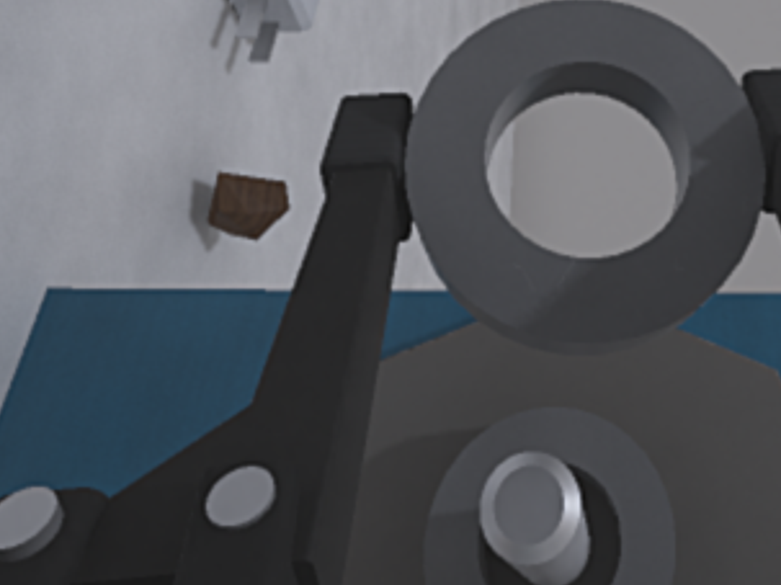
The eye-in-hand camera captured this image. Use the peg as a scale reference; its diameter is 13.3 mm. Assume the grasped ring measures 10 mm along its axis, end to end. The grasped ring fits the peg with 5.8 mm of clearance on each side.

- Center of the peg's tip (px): [529, 504]
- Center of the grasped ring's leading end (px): [582, 180]
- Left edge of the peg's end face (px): [493, 504]
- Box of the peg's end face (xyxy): [493, 465, 564, 545]
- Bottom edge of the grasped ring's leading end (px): [577, 355]
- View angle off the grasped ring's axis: 18.4°
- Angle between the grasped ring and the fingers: 55.5°
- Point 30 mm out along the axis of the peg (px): [506, 464]
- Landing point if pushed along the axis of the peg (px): [586, 248]
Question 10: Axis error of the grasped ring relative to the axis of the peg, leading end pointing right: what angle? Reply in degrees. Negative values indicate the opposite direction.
-5.9
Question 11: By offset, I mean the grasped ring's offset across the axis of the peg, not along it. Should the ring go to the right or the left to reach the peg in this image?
The left
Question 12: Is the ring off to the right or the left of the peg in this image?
The right
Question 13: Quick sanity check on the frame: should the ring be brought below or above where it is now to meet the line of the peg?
Below
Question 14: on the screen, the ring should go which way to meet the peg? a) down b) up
a
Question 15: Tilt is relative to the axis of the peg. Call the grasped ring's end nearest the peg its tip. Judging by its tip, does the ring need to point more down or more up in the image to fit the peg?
down
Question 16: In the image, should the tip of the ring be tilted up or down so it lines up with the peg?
down
